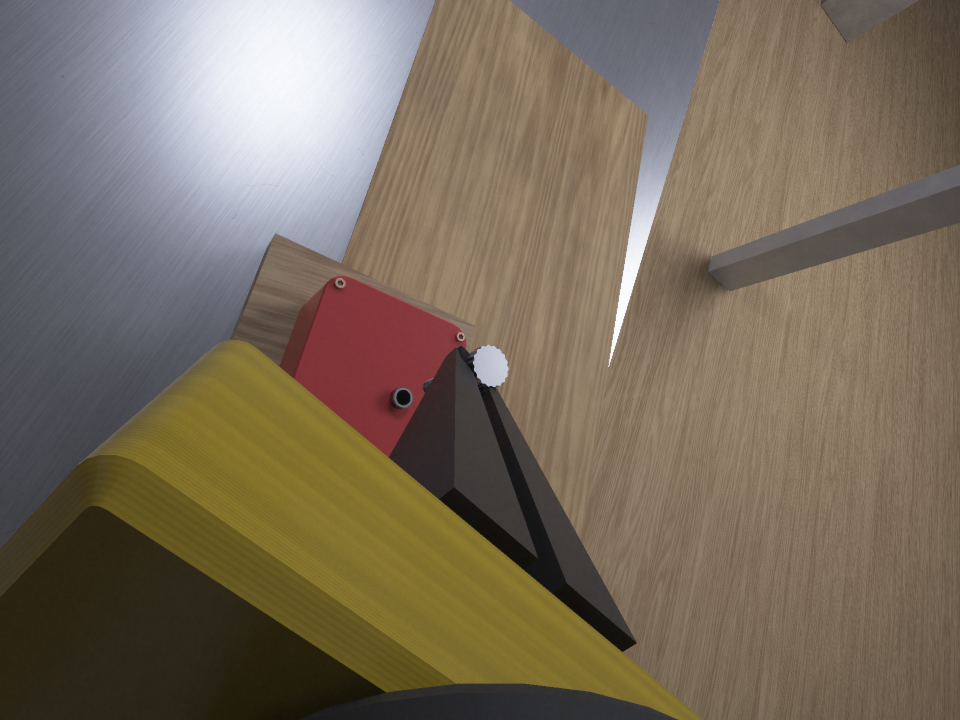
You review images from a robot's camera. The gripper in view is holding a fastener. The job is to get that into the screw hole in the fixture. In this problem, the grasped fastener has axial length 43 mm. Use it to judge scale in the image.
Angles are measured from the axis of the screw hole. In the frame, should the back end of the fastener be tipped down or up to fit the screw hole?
down

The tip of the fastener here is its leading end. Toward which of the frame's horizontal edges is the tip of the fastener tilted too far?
Toward the bottom edge

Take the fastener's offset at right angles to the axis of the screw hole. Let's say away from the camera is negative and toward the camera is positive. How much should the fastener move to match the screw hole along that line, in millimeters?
-2.4 mm

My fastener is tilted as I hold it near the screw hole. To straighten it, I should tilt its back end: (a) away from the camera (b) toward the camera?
b

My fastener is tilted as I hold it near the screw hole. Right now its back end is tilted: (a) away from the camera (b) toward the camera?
a

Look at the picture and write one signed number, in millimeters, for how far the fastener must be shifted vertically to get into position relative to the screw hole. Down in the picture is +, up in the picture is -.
+1.1 mm

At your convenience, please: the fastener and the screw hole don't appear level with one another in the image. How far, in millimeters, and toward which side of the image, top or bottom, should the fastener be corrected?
Toward the bottom, 1.1 mm
